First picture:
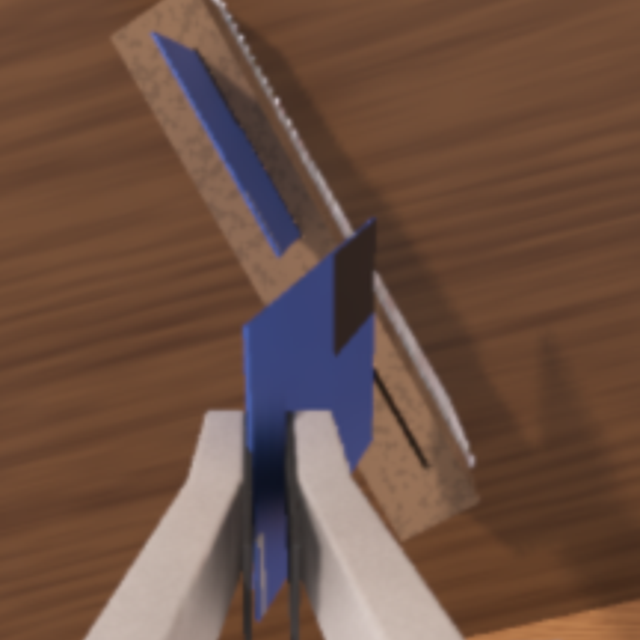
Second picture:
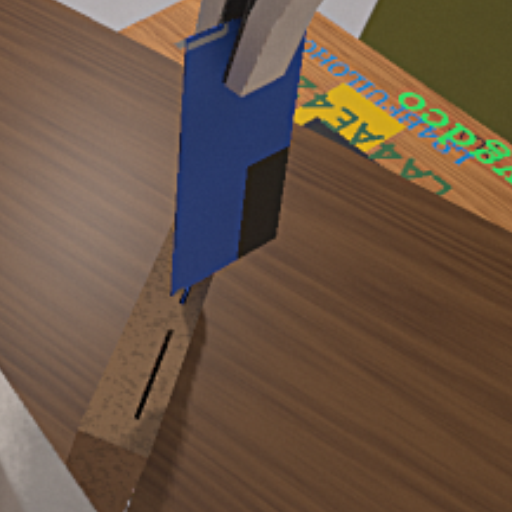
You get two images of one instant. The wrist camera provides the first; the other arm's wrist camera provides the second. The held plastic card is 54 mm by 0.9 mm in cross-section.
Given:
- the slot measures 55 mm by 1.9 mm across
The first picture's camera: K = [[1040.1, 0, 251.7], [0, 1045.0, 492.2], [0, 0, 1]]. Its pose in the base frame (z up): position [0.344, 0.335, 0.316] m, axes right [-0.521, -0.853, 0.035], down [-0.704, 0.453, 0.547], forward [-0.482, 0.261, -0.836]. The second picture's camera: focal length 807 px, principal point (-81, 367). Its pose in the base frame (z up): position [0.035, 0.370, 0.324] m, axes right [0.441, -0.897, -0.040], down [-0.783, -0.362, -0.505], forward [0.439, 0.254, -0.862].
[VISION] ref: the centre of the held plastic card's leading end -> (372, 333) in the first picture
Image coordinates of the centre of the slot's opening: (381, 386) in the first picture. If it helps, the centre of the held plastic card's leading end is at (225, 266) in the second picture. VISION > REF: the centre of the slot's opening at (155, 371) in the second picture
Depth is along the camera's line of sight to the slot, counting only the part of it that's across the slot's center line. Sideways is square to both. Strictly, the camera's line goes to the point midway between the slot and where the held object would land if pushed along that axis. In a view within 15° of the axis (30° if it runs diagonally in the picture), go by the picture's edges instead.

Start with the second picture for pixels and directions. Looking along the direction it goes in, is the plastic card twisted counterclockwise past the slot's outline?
No.
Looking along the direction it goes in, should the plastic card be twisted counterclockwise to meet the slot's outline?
Yes.
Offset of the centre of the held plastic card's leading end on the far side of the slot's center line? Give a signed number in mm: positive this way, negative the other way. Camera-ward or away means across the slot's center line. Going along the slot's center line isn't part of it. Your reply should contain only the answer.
20.1
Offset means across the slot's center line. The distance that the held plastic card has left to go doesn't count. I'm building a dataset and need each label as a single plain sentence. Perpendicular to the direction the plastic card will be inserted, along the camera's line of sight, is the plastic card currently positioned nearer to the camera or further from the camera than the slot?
It is positioned further from the camera.
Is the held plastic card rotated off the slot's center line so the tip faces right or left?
right
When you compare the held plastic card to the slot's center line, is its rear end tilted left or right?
left
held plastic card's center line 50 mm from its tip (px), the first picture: (312, 407)
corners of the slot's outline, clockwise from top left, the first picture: (330, 303), (336, 299), (429, 465), (423, 468)
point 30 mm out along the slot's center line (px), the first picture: (380, 412)
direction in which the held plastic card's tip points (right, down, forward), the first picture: [0.33, -0.42, 0.84]
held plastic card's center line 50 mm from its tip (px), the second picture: (239, 130)
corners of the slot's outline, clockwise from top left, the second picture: (168, 329), (173, 330), (139, 418), (134, 416)
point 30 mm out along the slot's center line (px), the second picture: (180, 310)
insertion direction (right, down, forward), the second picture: [-0.09, 0.71, 0.69]
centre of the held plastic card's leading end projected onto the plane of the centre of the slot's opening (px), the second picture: (188, 348)
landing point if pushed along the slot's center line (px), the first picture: (374, 308)
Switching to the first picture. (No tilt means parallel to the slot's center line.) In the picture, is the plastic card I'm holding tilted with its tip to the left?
No
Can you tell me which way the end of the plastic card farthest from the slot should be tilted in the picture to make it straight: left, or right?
Right
